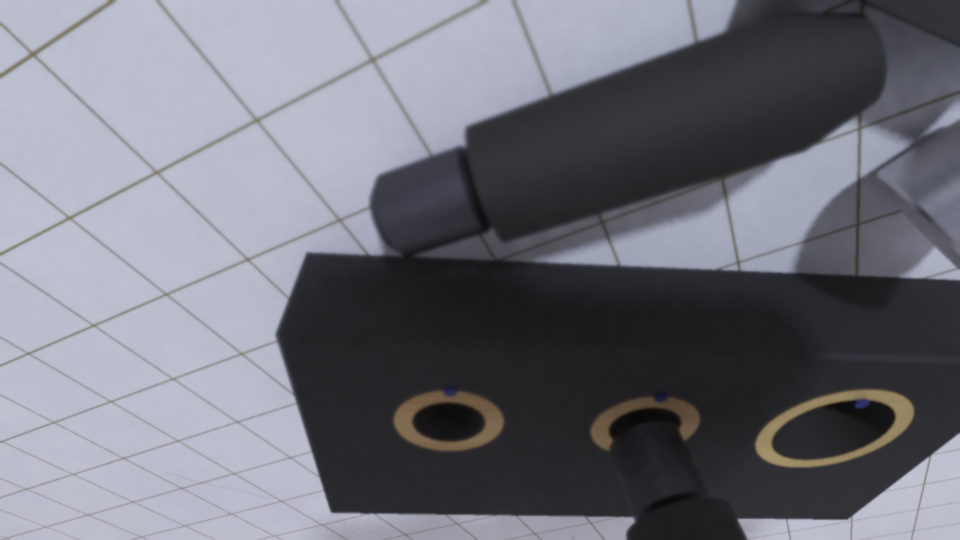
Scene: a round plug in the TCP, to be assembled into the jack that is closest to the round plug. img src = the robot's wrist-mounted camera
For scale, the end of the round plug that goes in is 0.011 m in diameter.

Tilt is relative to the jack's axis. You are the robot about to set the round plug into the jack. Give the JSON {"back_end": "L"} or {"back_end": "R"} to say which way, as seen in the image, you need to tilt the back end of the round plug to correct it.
{"back_end": "L"}

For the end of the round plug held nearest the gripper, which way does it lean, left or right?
right

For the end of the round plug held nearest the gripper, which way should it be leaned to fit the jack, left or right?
left

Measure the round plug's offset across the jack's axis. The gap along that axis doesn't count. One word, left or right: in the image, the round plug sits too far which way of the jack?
left

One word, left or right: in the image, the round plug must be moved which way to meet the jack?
right

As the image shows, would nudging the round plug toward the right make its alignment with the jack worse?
No
